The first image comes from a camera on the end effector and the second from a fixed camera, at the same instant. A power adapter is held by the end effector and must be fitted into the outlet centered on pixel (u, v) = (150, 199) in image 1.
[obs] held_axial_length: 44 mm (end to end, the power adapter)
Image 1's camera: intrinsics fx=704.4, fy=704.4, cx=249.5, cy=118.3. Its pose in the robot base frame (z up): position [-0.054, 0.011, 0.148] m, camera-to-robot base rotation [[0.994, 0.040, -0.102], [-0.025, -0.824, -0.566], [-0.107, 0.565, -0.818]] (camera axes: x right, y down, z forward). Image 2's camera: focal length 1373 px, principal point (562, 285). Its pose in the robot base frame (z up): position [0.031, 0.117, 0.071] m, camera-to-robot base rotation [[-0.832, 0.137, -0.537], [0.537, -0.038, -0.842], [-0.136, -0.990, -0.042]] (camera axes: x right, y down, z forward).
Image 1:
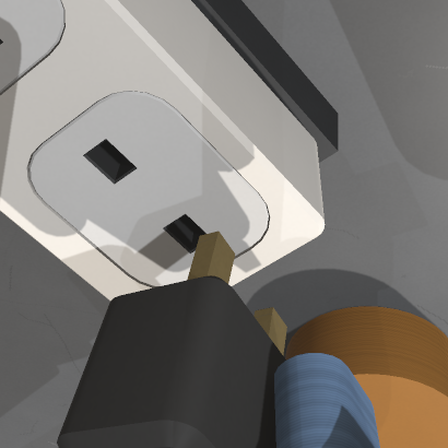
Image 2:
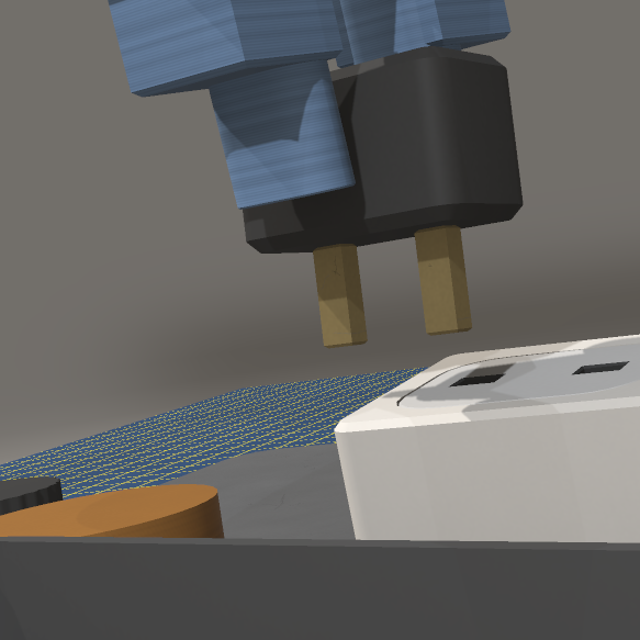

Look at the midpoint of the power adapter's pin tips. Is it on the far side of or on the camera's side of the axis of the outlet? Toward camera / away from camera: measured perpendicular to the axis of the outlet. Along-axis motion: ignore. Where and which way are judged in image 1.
Far side

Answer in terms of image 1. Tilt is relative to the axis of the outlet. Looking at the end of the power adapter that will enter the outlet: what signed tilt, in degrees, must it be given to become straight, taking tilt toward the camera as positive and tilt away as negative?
-8°

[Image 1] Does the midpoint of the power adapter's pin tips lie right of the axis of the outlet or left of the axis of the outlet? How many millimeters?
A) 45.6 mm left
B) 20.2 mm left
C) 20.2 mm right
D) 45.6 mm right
C

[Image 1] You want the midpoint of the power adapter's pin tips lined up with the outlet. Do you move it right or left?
Left

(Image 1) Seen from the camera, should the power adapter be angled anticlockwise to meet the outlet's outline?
Yes

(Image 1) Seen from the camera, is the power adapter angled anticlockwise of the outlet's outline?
No
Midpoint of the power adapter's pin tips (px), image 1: (245, 281)
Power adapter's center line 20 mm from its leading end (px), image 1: (226, 375)
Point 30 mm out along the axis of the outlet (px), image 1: (121, 316)
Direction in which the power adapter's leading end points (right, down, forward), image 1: [0.15, -0.60, 0.78]
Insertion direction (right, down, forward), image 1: [0.03, -0.51, 0.86]
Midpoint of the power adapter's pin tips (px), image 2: (396, 340)
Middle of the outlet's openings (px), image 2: (538, 374)
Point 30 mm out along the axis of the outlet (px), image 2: (506, 196)
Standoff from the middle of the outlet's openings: 9.7 mm
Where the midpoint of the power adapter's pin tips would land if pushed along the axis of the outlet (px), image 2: (407, 396)
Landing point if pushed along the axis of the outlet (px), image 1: (247, 247)
